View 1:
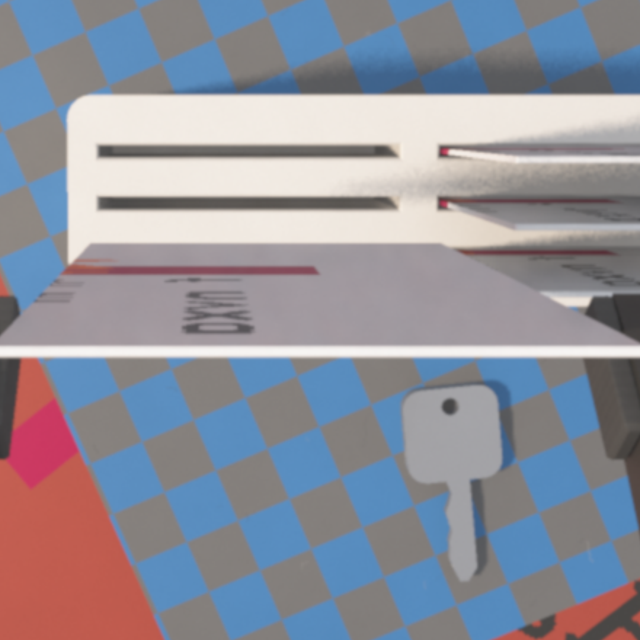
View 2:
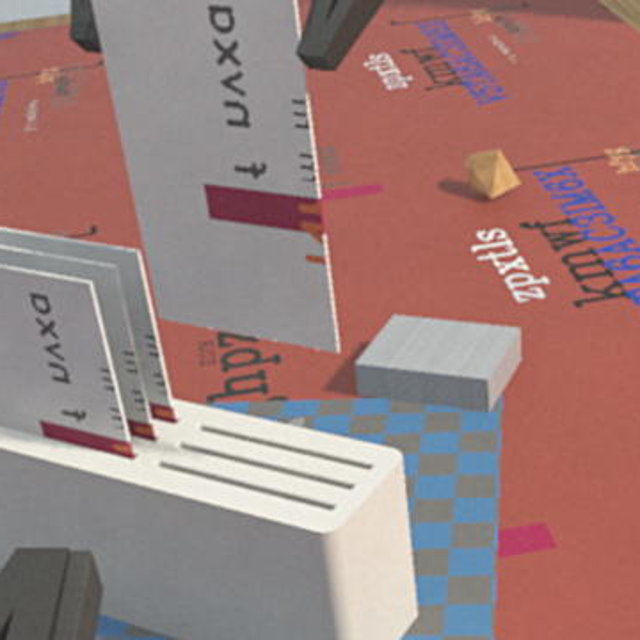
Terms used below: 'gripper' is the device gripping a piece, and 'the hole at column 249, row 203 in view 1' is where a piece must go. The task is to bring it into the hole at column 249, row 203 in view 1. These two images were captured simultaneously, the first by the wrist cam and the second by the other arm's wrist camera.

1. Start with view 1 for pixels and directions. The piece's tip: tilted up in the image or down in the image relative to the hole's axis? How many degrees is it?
0.0°
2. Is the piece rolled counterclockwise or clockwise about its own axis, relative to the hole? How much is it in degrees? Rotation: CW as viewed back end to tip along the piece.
0.0°
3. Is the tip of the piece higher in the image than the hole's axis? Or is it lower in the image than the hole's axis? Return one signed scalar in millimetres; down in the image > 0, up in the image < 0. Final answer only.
4.2
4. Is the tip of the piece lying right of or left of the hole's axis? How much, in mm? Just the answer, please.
Right, 1.3 mm
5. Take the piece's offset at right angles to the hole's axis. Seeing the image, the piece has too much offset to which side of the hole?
The right
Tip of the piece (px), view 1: [265, 245]
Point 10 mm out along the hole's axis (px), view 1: [251, 207]
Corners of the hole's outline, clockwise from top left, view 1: [98, 196], [400, 196], [399, 210], [98, 210]
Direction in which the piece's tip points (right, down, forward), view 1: [0.00, -0.09, 1.00]
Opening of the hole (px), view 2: [262, 464]
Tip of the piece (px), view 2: [246, 334]
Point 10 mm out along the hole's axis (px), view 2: [256, 432]
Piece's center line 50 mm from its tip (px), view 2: [213, 139]
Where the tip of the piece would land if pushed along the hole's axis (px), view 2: [266, 455]
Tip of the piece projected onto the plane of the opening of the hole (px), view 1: [255, 225]
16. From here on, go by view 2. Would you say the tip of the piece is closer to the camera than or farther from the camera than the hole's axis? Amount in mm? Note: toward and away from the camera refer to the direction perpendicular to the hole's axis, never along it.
Farther, 4.0 mm
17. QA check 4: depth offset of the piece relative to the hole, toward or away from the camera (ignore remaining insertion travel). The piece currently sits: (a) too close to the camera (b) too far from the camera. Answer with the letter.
b
